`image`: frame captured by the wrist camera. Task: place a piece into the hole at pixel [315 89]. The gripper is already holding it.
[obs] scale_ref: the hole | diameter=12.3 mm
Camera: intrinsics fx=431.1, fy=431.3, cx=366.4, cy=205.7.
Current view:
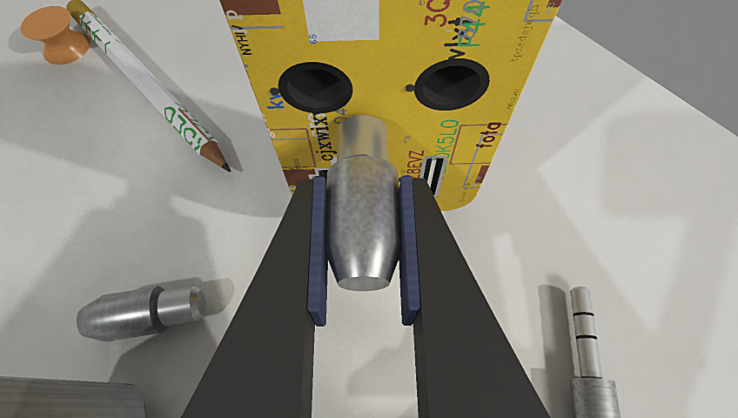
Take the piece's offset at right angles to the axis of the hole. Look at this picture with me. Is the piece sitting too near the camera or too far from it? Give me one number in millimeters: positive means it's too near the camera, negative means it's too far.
-10.2 mm
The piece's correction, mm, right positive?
-10.7 mm
